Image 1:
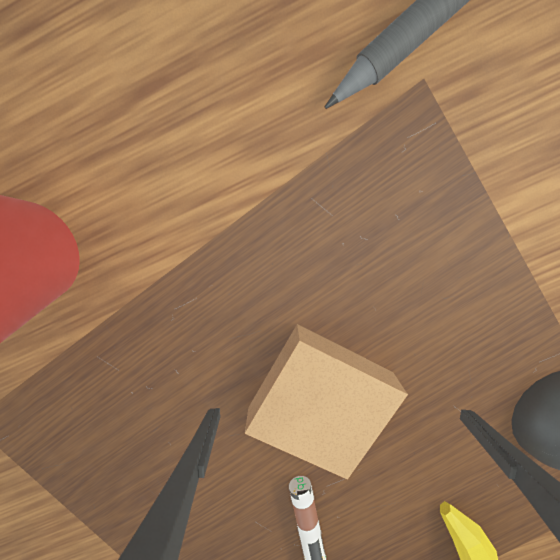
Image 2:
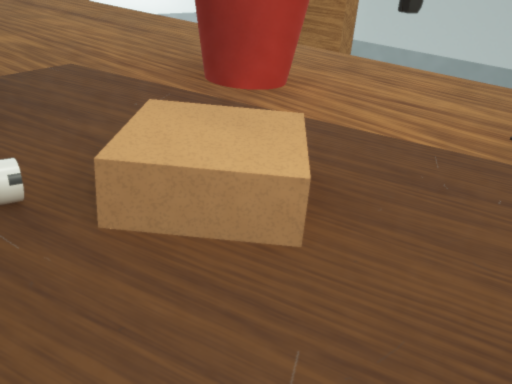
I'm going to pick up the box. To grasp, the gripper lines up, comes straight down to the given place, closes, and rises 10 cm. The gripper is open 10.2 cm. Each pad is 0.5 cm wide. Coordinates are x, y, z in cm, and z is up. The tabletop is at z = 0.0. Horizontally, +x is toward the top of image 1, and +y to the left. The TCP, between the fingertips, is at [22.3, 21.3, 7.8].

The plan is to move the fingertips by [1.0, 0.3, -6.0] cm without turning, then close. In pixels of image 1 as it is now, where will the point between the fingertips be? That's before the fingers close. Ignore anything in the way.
[318, 334]

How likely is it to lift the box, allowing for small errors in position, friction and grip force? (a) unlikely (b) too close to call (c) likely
a

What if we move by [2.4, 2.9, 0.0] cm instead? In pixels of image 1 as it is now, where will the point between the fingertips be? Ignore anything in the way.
[271, 361]

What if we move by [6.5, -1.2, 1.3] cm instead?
[392, 268]

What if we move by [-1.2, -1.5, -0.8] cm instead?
[369, 424]

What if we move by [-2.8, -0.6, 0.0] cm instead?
[351, 466]

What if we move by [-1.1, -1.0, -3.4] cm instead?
[345, 390]

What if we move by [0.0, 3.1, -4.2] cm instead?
[269, 364]

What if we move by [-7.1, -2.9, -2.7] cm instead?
[377, 492]
